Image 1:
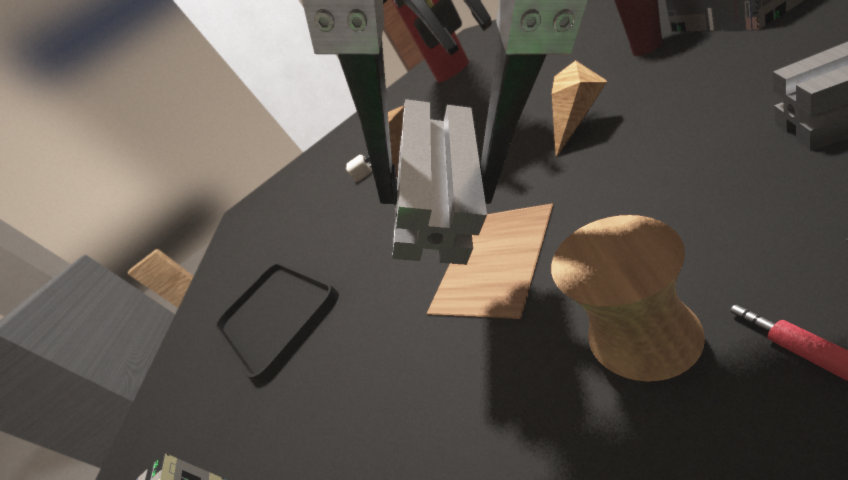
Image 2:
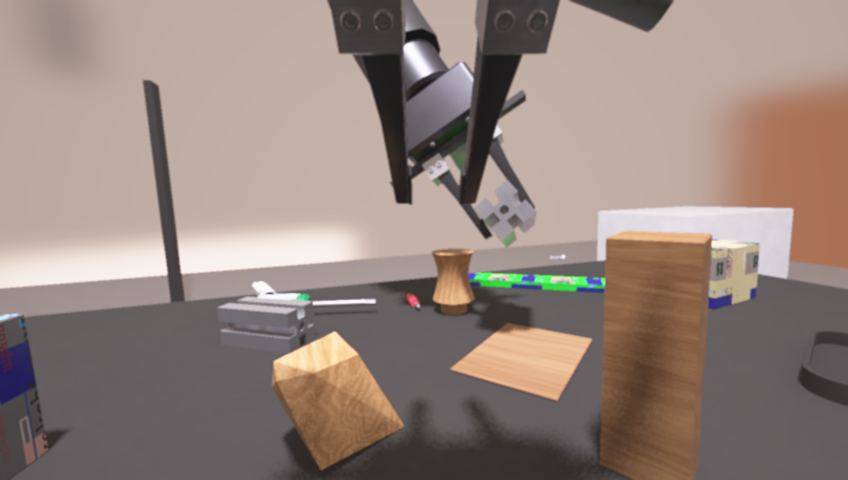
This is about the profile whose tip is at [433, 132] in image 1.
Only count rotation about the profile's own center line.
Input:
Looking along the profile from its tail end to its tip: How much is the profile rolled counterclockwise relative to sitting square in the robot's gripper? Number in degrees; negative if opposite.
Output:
-8.0

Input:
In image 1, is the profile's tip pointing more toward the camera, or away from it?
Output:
Away

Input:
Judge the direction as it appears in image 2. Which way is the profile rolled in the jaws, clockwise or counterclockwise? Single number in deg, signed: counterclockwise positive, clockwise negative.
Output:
8.0
